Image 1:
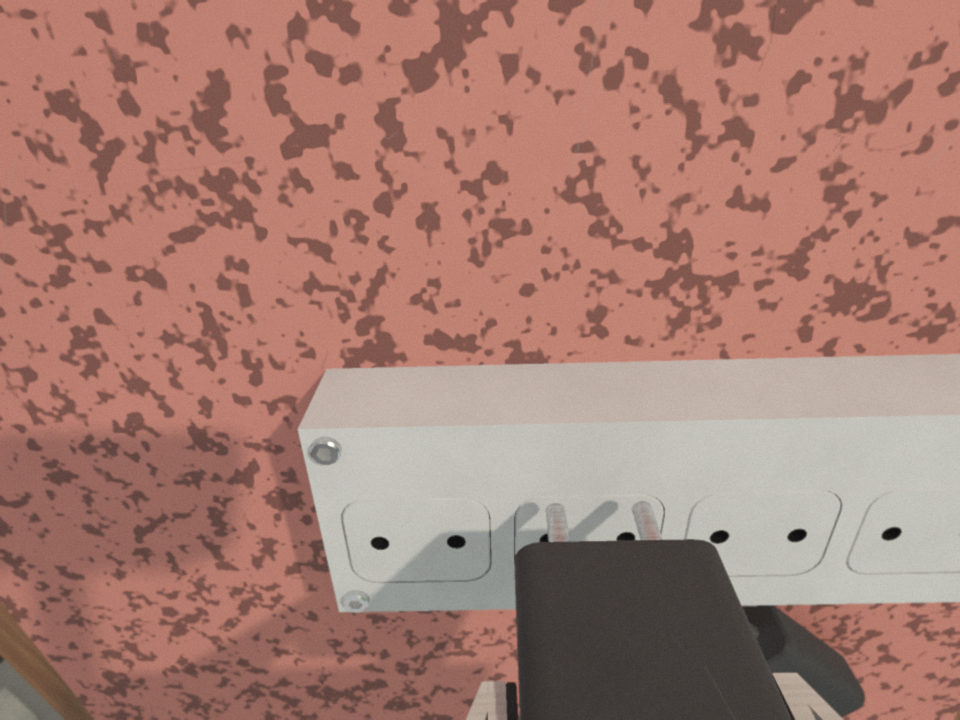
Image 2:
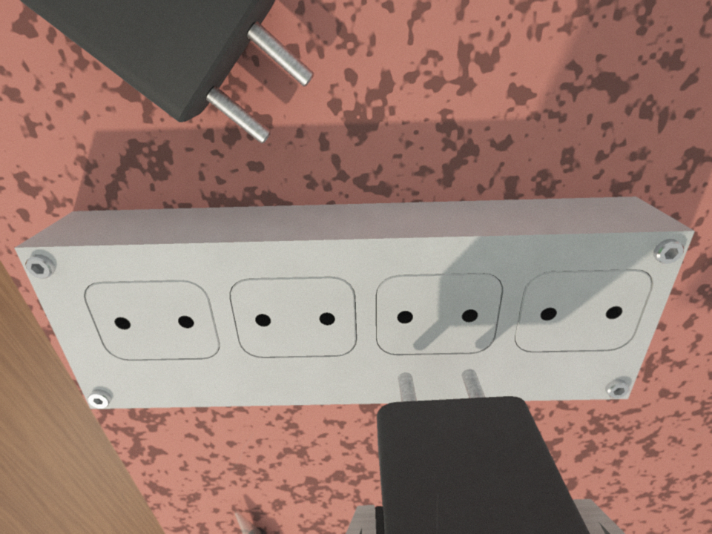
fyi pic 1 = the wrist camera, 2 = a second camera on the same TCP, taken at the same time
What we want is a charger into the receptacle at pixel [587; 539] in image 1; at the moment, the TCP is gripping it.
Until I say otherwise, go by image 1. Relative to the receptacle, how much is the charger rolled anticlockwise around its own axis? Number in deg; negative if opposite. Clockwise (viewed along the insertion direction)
1
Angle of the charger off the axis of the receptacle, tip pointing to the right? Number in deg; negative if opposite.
1
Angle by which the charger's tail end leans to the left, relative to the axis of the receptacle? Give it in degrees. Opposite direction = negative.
1
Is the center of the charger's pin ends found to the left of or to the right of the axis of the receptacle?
Right
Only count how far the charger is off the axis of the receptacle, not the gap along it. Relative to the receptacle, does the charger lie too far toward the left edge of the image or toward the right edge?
It lies too far toward the right edge.
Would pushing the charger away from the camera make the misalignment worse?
No
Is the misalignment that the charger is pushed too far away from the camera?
No
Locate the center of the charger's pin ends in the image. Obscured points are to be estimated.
(597, 507)
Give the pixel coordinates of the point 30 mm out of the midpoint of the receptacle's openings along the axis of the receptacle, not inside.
(611, 653)
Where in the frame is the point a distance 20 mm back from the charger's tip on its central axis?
(614, 582)
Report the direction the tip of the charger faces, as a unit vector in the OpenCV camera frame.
[0.02, -0.49, 0.87]
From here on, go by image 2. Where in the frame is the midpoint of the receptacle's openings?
(437, 316)
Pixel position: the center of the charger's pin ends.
(436, 375)
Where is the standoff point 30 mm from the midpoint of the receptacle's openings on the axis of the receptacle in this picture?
(459, 392)
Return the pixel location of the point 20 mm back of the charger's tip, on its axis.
(451, 429)
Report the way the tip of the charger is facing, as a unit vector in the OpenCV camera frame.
[-0.02, -0.48, 0.87]
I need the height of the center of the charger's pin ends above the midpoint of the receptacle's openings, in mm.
6.5 mm
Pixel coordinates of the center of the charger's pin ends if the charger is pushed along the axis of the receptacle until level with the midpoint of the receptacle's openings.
(433, 360)
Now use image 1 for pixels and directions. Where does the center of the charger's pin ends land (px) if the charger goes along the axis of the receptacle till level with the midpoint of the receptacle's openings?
(592, 487)
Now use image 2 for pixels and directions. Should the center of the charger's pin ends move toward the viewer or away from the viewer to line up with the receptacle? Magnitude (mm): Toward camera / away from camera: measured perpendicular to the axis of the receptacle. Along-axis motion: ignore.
Toward, 16.1 mm
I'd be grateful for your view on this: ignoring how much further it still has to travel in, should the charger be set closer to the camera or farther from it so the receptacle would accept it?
closer
